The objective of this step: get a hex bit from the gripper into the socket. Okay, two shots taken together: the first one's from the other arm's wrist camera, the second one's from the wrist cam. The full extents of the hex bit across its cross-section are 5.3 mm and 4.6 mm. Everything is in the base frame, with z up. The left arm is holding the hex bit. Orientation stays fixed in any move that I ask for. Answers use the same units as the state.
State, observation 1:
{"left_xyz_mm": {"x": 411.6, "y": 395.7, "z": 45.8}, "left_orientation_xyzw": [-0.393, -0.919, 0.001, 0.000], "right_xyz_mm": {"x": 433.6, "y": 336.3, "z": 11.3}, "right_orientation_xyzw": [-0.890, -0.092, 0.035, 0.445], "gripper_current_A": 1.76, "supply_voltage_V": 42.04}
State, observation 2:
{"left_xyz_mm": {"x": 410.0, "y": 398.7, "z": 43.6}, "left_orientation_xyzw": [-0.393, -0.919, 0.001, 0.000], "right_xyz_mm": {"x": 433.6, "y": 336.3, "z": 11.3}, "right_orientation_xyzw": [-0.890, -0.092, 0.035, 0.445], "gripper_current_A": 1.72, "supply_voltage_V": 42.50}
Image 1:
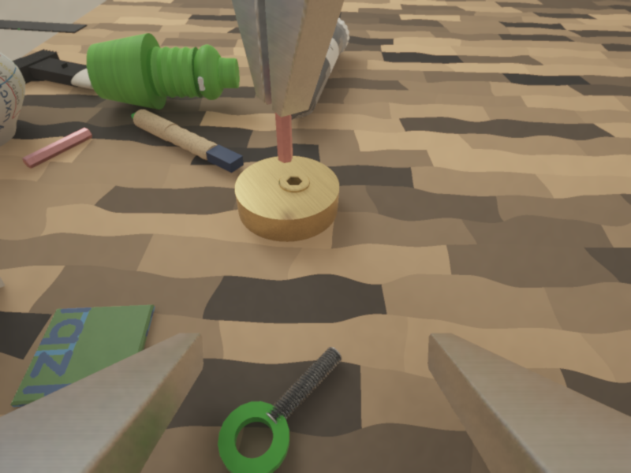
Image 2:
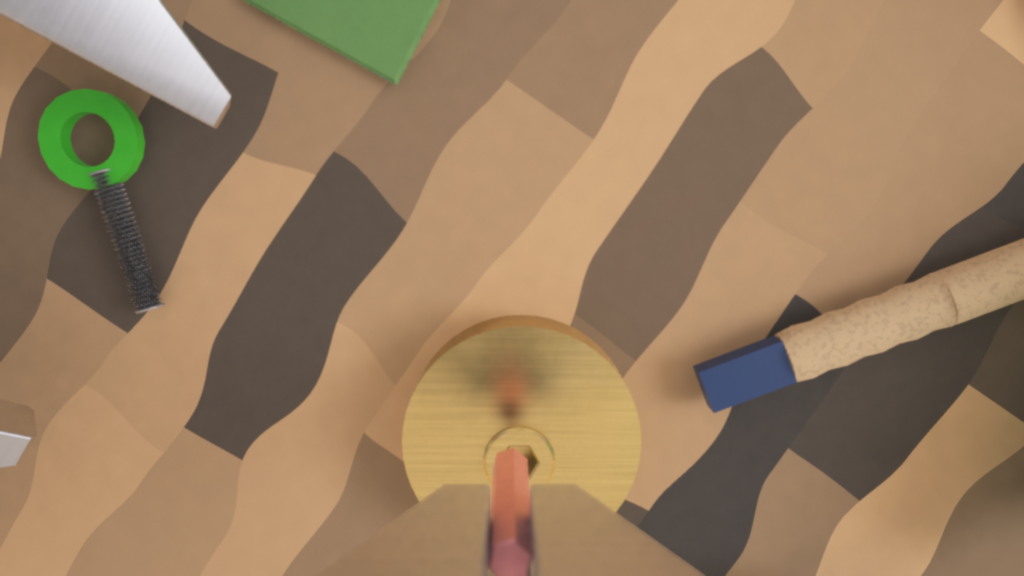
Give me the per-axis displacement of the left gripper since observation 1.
{"x": -1.6, "y": 3.0, "z": -2.2}
